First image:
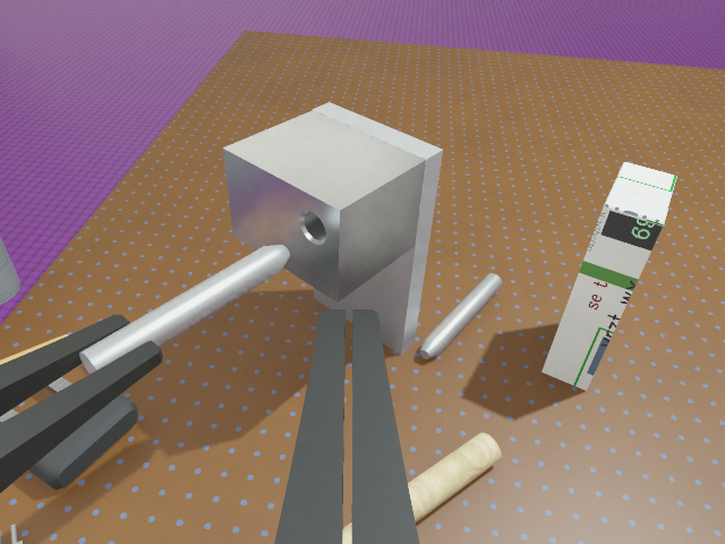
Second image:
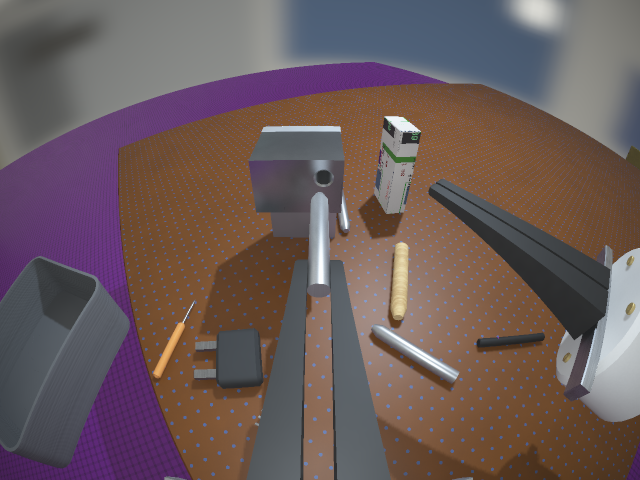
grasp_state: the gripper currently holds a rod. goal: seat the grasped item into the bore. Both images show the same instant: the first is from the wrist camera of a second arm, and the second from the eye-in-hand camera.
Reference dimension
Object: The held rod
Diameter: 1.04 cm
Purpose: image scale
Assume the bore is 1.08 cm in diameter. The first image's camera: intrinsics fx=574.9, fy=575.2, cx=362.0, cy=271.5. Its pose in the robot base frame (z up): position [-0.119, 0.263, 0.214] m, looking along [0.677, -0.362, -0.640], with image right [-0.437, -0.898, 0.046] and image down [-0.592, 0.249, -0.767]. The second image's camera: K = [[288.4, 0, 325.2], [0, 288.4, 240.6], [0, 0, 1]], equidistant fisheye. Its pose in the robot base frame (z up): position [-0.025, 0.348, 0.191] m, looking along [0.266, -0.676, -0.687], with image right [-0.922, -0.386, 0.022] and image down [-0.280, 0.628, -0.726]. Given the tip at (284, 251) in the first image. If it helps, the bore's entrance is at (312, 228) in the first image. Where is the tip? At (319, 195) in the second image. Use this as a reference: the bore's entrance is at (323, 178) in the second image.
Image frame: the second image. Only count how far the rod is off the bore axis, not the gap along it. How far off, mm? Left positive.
2.7 mm
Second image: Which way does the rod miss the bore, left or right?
left
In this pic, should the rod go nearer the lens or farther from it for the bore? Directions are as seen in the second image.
Nearer
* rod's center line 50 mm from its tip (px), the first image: (160, 326)
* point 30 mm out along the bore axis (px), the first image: (246, 267)
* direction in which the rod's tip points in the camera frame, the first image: [0.65, -0.46, 0.60]
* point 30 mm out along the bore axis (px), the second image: (324, 206)
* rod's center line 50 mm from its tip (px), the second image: (319, 254)
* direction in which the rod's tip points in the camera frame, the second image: [-0.01, -0.69, 0.73]
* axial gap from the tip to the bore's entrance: 11.4 mm
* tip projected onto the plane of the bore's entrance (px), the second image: (319, 185)
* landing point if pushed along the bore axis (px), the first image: (307, 237)
